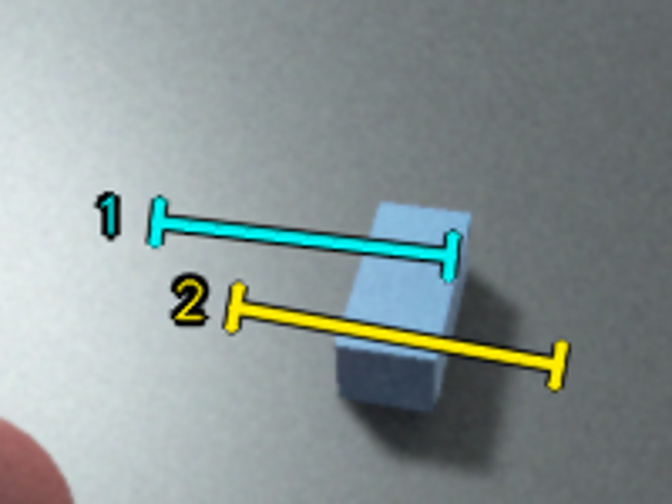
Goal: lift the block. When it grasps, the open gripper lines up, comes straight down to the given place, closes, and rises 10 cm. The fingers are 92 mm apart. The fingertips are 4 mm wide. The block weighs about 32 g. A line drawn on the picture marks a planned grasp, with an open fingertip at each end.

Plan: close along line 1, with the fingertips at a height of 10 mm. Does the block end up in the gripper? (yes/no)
no
